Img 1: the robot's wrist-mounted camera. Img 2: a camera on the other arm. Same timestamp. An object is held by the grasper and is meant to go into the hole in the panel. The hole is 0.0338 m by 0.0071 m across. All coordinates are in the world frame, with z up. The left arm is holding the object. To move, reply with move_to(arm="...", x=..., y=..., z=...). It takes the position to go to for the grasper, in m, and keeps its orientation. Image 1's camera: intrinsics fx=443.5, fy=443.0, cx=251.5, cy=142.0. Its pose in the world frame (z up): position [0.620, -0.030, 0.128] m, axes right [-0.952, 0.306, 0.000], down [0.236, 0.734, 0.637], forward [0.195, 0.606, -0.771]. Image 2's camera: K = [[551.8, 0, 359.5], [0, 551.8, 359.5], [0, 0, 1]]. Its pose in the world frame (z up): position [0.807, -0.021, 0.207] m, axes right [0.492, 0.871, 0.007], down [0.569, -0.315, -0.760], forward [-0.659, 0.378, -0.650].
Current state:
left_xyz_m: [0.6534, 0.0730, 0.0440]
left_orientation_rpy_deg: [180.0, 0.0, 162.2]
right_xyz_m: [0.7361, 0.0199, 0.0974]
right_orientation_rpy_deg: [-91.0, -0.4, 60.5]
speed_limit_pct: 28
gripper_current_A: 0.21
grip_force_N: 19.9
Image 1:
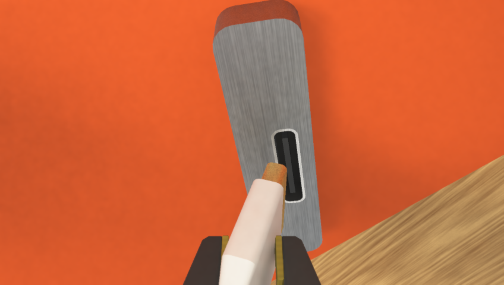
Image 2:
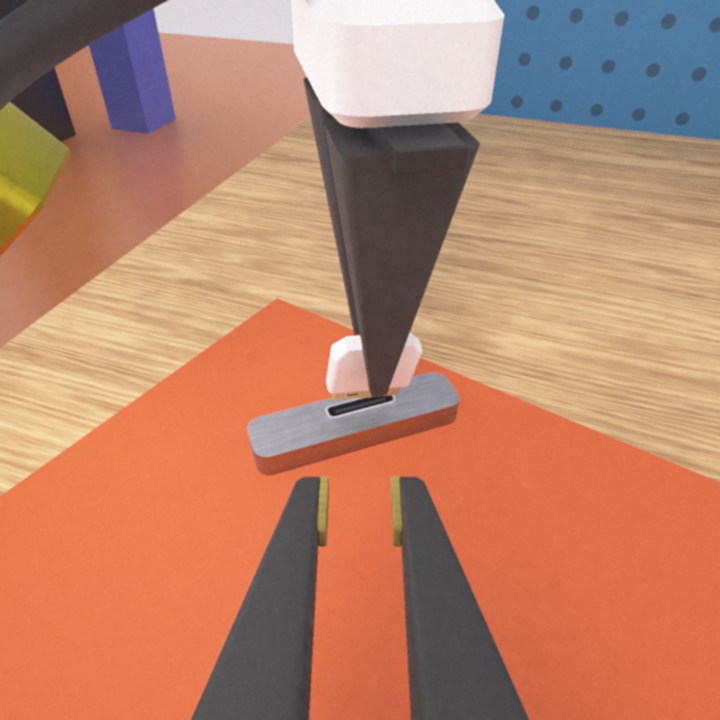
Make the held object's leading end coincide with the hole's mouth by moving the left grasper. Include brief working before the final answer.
Now at [0.6534, 0.0730, 0.0440]
Move by [-0.0053, 0.0007, -0.0131]
x: 0.6534 - 0.0053 = 0.6481
y: 0.0730 + 0.0007 = 0.0737
z: 0.0440 - 0.0131 = 0.0309
Answer: move_to(arm="left", x=0.6481, y=0.0737, z=0.0309)
